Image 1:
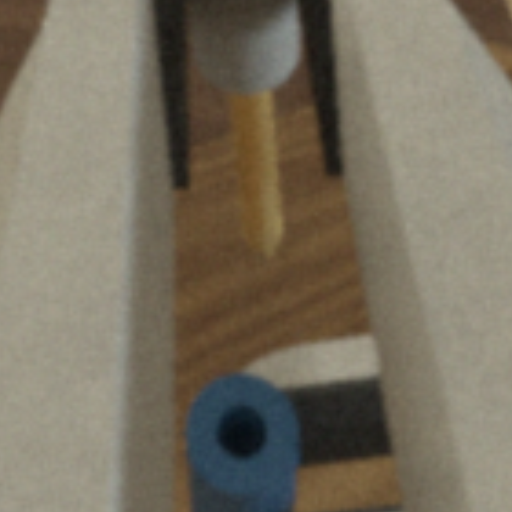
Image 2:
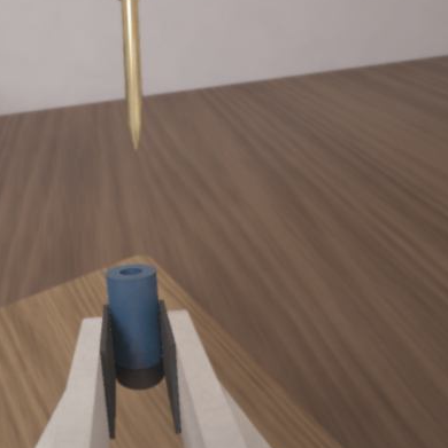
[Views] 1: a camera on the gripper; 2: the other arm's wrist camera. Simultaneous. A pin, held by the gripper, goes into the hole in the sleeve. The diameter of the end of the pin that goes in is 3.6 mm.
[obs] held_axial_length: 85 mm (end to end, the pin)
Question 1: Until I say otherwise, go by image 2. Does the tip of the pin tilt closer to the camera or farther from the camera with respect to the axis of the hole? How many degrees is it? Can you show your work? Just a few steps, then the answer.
If it were straight, the pin would be seen about 89° from end-on
It's seen about 92° from end-on
Its back end leans 92 - 89 = 3° farther from the camera, so its tip points closer to the camera
=> Closer, 3 degrees

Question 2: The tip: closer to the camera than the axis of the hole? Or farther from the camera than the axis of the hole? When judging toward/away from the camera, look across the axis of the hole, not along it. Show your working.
Image 2: tip at [135, 149], hole at [130, 271]
Image 1: tip at [265, 262], hole at [241, 431]
Let g be the gap along the axis, d the offset away from image 2's camera, and s the offset to the right in image 2
s ≈ 3.5 mm
In image 2 it looks 26.0 mm out along the axis: 0.96 g + 0.3 d - 0.01 s = 26.0
In image 1 it looks 2.5 mm across the axis (right is positive): -0.99 d - 0.11 s = 2.5
Solving: g = 28.0 mm, d = -2.9 mm
=> Closer

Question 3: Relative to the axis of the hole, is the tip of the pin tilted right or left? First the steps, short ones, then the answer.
Tip at [135, 149]
20 mm back along its center line: [131, 51]
If it were straight, that would be at [127, 50]
The difference has a component of 3.9 px right
At about 4.87 px/mm, that's 3.9 / 4.87 = 0.8 mm
Its back end leans asin(0.8 / 20) = 2° that way, so its tip points left
=> Left

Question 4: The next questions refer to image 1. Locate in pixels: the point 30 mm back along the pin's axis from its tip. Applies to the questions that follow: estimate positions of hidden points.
[247, 66]

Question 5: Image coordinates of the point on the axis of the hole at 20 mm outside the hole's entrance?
[240, 342]

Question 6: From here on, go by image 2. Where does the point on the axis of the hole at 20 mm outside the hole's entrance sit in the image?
[123, 187]

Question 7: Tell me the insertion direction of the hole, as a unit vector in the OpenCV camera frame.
[0.09, 0.97, 0.22]

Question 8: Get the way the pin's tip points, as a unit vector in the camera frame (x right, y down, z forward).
[0.05, 0.98, 0.17]

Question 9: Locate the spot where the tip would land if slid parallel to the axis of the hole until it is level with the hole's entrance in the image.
[146, 273]

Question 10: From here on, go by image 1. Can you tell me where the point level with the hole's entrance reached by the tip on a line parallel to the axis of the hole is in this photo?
[263, 394]

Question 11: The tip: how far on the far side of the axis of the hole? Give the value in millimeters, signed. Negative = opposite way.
3.8

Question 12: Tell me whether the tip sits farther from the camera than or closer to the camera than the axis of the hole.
Farther
